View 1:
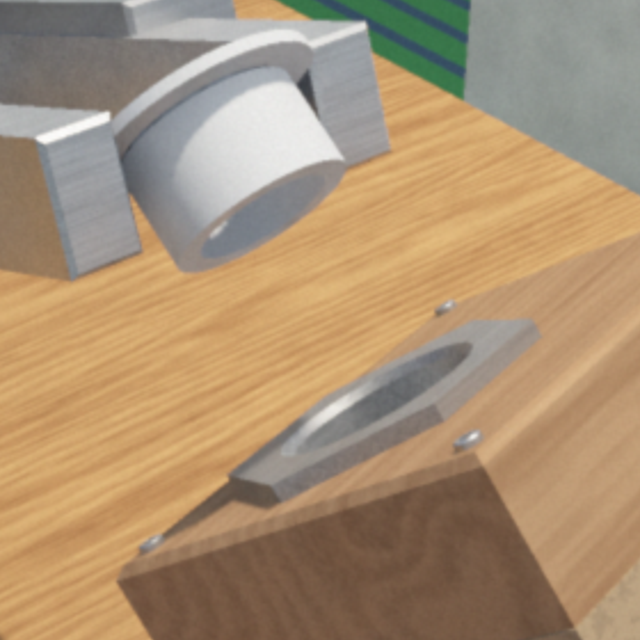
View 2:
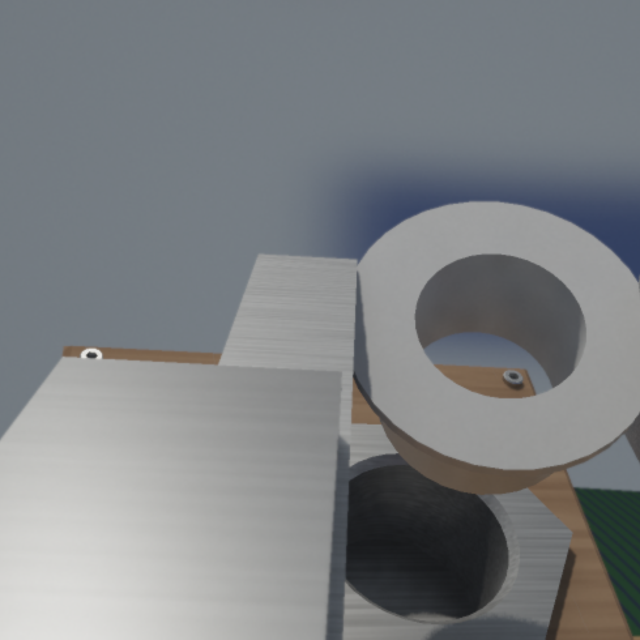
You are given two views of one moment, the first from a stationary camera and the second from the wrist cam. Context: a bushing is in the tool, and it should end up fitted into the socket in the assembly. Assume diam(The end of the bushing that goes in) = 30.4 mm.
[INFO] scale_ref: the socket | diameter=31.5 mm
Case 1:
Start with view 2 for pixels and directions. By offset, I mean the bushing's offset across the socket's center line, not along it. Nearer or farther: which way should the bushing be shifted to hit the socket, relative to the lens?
Farther

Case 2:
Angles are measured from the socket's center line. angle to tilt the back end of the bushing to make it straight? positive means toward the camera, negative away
-19°

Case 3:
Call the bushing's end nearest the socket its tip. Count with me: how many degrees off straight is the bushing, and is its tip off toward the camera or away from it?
19 degrees, away from the camera.

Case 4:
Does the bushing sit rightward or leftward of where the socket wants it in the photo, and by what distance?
Rightward, 1 mm

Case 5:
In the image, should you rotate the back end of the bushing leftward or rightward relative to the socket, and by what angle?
Rightward, 2°
